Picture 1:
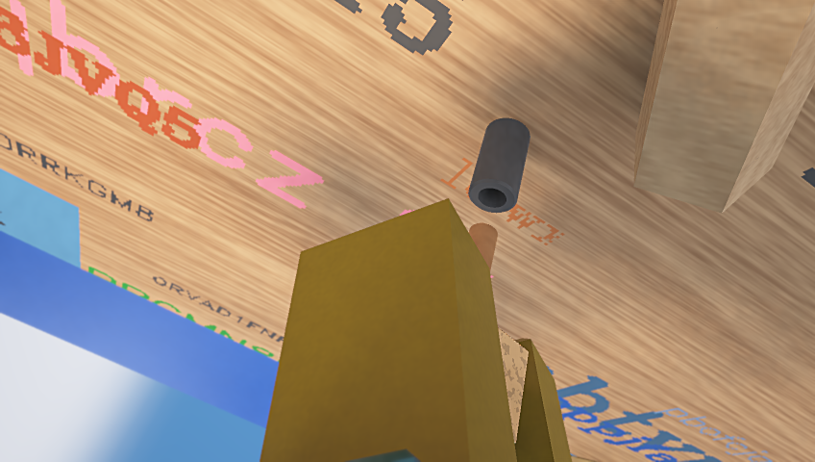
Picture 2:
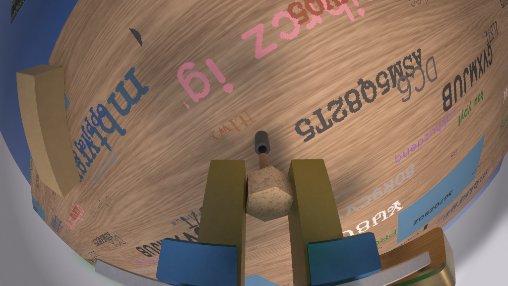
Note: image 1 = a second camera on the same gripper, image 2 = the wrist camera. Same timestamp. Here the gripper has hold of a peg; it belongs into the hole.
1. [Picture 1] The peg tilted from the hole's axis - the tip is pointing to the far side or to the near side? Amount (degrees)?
far side, 3°
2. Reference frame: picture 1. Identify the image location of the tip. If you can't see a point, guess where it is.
(484, 230)
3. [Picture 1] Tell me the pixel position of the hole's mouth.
(492, 198)
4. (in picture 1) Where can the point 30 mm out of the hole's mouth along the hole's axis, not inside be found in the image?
(452, 357)
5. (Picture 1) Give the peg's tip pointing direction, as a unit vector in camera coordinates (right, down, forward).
[0.26, -0.74, 0.62]
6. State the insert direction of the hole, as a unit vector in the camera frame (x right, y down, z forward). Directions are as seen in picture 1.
[0.27, -0.77, 0.58]
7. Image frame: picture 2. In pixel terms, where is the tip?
(263, 156)
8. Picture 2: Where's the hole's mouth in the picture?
(262, 149)
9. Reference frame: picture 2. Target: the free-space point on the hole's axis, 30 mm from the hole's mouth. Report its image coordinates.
(265, 185)
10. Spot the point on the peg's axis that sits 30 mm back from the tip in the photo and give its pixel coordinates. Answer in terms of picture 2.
(268, 199)
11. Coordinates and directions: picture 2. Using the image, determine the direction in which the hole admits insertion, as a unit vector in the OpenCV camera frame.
[0.00, -0.46, 0.89]
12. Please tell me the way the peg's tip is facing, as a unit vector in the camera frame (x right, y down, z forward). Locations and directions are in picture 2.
[-0.03, -0.48, 0.88]
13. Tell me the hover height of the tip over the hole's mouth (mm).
7 mm
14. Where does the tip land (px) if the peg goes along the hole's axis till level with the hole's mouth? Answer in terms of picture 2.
(262, 149)
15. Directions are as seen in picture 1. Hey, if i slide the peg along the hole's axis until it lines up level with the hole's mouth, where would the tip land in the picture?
(492, 198)
